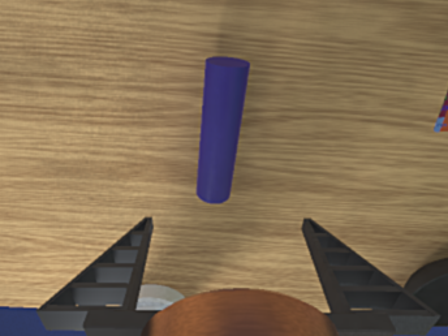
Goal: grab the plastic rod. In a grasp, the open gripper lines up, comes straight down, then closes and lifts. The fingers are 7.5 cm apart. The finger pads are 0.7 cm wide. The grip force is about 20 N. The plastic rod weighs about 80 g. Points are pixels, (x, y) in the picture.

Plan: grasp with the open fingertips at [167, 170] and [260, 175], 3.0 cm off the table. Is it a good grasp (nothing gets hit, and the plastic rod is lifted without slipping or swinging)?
No.
